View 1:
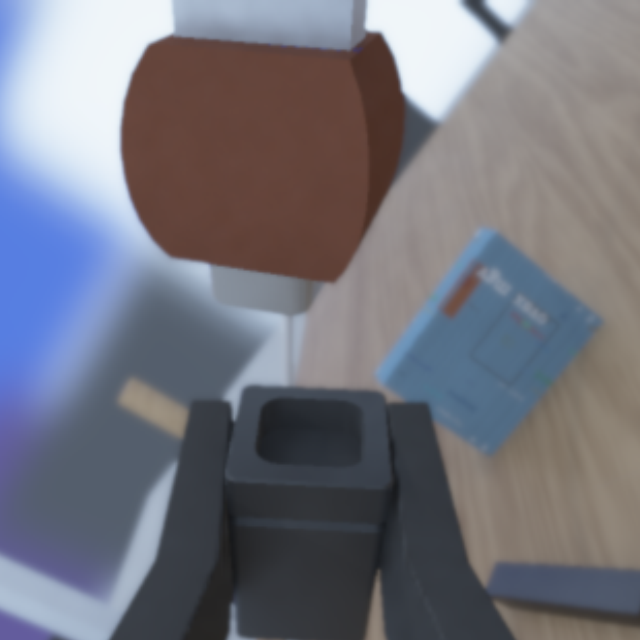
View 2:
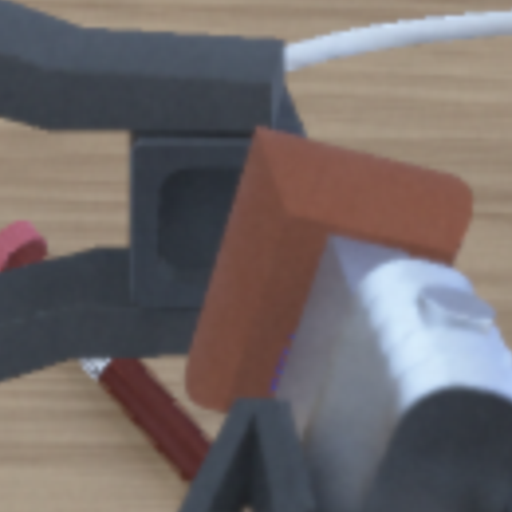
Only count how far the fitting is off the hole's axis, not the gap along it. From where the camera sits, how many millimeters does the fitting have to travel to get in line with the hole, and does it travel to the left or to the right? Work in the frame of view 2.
9.4 mm, to the left

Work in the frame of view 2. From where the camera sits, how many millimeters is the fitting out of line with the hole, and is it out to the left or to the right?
9.4 mm, to the right

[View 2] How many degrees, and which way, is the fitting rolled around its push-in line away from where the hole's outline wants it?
13.6° clockwise.

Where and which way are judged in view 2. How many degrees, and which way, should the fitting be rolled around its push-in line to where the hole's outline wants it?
13.6° counterclockwise.

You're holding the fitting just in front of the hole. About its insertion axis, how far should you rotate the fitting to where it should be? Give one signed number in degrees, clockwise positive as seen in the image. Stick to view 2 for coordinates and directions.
-13.6°

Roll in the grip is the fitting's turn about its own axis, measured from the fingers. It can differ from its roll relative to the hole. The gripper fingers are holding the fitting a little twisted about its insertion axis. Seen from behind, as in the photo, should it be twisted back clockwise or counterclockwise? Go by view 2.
Counterclockwise

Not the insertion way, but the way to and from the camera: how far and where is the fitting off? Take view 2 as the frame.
3.9 mm too close to the camera

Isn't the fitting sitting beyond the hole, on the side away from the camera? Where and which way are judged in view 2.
No

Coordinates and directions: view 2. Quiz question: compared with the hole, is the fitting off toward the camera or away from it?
Toward it
